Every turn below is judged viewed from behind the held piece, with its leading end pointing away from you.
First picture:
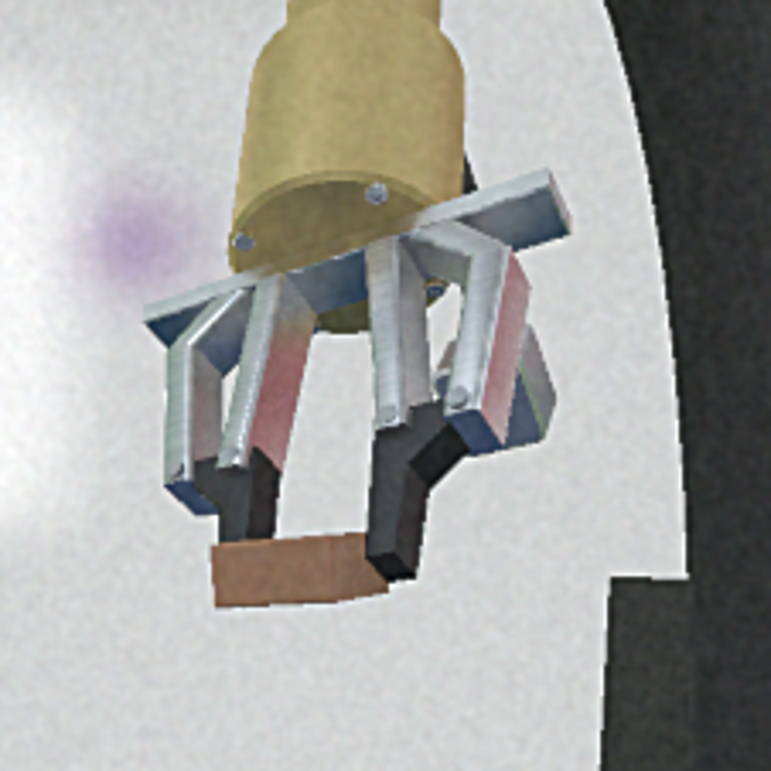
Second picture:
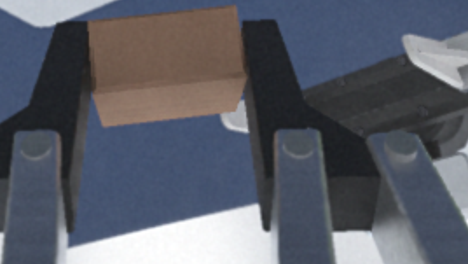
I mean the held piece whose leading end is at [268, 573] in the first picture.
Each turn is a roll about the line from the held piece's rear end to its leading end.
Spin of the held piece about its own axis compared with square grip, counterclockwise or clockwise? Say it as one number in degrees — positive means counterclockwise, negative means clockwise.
+6
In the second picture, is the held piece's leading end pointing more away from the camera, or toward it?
Away
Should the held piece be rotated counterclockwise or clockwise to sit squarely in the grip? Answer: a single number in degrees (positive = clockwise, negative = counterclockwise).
+6
